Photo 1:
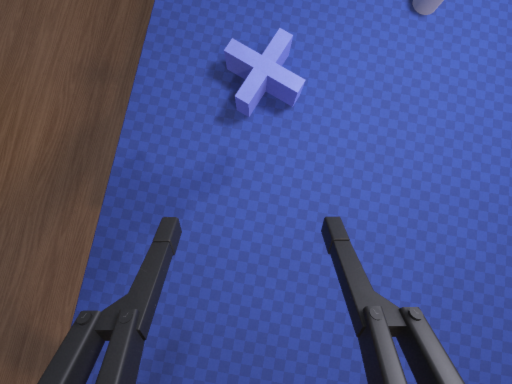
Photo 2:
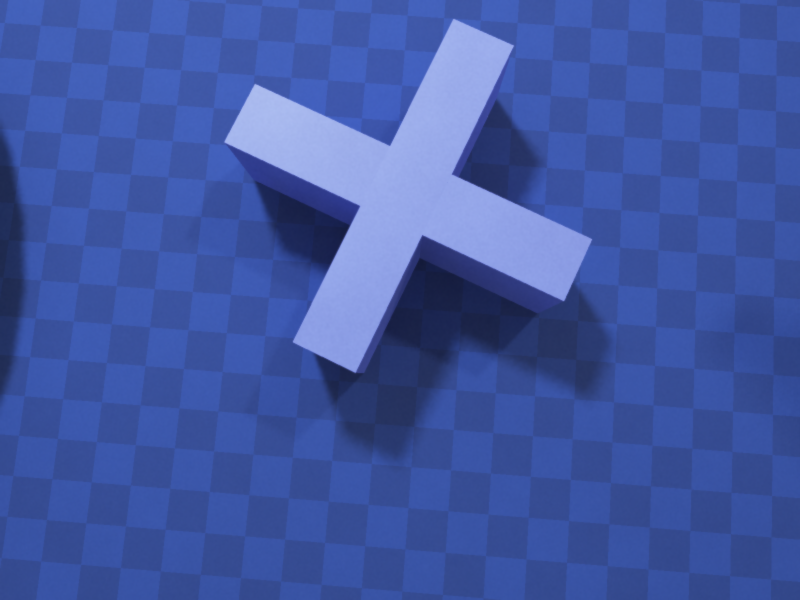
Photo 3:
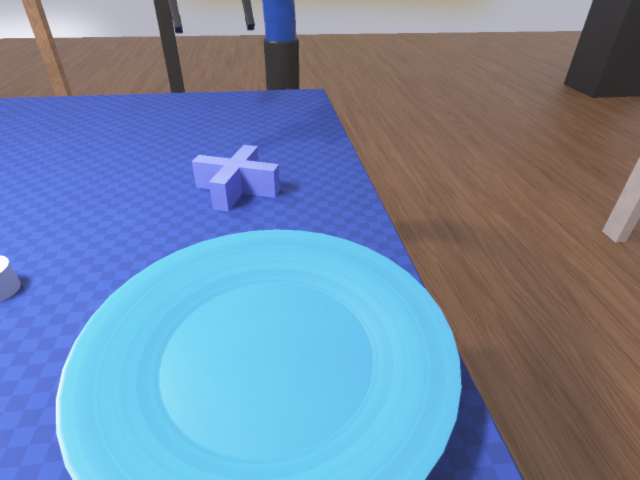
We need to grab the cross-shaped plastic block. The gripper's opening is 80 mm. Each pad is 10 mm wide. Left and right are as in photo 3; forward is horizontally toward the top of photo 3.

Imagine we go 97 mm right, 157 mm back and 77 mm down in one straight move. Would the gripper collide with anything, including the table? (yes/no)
no
